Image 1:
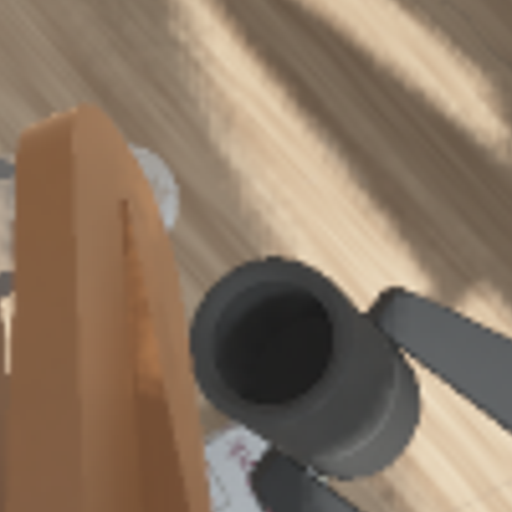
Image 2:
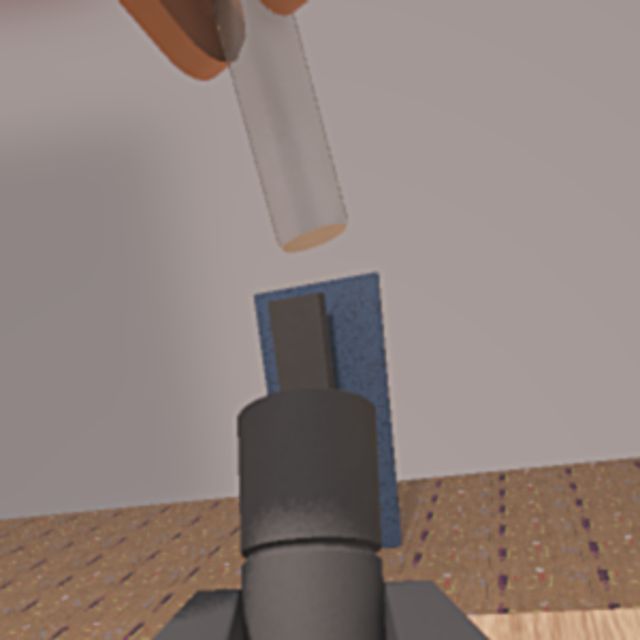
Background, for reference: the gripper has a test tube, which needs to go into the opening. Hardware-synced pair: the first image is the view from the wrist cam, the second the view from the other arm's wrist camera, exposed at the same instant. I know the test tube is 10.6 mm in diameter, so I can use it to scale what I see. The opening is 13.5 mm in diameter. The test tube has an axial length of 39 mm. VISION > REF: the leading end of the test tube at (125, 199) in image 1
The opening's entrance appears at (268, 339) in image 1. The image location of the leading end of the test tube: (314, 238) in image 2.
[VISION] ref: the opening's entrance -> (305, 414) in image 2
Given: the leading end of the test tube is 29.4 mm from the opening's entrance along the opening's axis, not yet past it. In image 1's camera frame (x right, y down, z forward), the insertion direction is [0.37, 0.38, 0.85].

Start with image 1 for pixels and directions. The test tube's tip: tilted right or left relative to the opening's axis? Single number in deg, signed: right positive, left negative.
-3.7
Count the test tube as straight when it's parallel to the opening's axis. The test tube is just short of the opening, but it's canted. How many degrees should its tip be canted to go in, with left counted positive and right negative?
-3.7°
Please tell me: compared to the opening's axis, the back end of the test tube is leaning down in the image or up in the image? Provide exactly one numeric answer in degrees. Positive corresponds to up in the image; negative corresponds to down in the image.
-21.4
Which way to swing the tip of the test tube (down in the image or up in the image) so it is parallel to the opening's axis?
down
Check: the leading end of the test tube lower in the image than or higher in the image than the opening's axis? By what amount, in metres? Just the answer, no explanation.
higher, 0.007 m
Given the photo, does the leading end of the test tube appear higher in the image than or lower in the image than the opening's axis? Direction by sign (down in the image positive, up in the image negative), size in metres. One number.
-0.007
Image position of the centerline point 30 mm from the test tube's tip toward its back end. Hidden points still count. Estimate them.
(23, 220)
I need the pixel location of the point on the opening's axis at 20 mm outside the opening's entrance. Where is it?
(209, 290)
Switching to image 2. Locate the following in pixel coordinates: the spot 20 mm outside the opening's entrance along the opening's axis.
(300, 270)
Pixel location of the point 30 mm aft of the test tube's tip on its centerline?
(254, 18)
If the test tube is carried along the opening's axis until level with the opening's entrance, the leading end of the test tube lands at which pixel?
(321, 434)
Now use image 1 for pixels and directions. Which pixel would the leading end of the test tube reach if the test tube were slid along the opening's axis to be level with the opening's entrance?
(222, 281)
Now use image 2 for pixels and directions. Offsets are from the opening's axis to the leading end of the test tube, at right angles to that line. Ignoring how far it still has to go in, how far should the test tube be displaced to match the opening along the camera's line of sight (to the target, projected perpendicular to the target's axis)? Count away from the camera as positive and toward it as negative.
-8 mm
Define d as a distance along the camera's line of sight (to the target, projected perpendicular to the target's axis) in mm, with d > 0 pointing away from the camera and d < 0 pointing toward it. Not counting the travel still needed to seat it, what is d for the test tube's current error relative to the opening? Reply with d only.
8
